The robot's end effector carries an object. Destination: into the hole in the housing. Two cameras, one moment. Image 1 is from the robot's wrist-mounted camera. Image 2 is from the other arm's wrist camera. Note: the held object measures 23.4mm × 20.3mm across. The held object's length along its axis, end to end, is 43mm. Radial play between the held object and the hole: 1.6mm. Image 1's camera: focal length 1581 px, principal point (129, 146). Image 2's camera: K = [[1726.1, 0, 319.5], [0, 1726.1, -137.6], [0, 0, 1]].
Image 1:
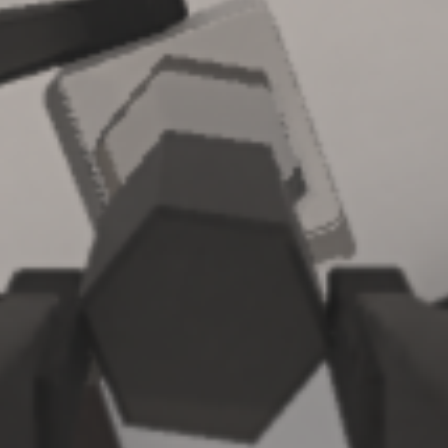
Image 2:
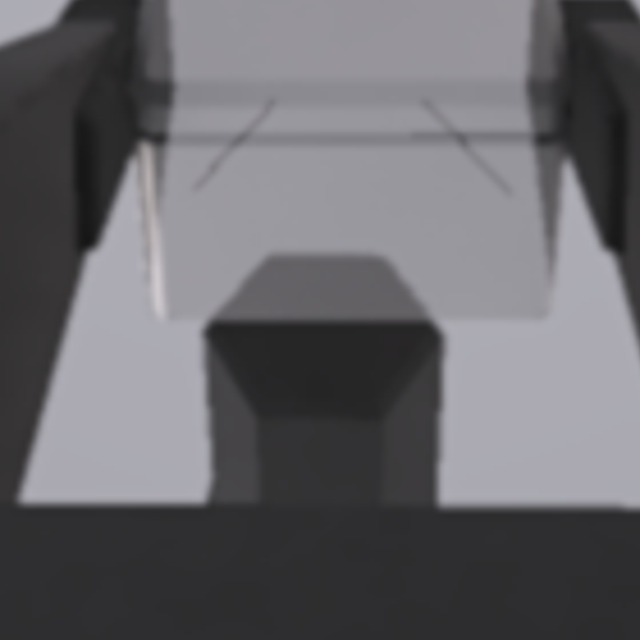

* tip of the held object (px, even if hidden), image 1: (204, 222)
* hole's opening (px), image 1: (199, 173)
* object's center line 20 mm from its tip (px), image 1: (205, 264)
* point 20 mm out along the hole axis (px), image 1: (199, 206)
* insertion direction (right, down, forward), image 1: [0.05, -0.17, 0.98]
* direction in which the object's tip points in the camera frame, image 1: [0.05, -0.17, 0.98]
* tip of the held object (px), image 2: (323, 324)
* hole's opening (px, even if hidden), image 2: (350, 194)
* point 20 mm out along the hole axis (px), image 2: (350, 345)
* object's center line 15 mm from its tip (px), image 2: (324, 427)
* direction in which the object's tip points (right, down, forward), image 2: [-0.01, -0.84, -0.55]
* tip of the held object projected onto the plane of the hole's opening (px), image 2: (321, 197)
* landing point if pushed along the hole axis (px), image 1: (204, 193)
